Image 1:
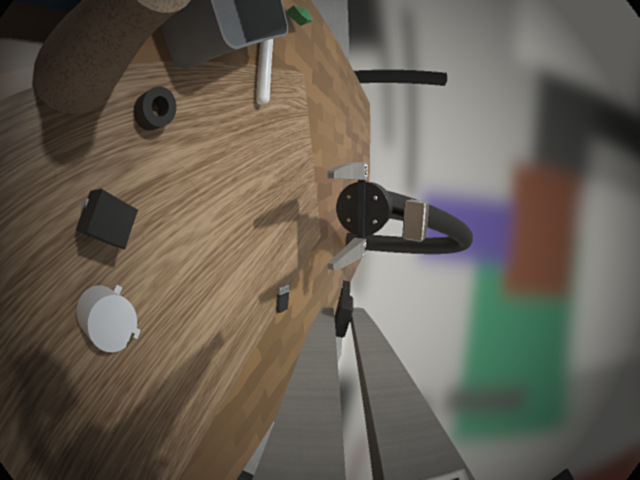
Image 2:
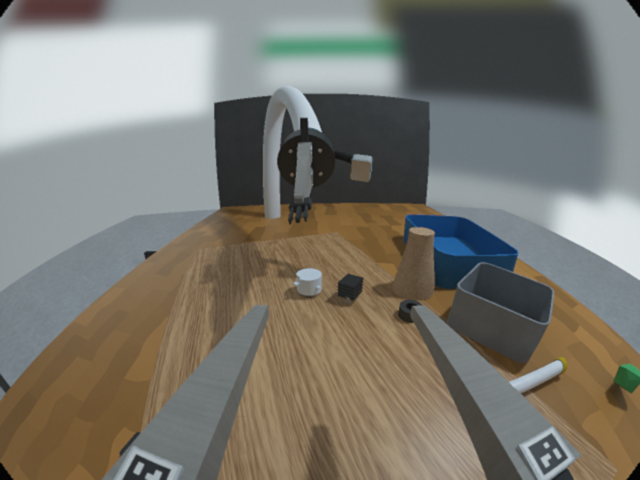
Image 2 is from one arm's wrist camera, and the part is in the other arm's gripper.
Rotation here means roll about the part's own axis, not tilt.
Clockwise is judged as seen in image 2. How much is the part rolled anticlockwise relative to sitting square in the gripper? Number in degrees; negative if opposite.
10
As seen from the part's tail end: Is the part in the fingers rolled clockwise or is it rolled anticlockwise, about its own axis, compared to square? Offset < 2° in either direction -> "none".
Clockwise
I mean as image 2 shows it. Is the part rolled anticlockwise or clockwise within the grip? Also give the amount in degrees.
Anticlockwise, 10°
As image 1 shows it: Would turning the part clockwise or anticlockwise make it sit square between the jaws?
Anticlockwise
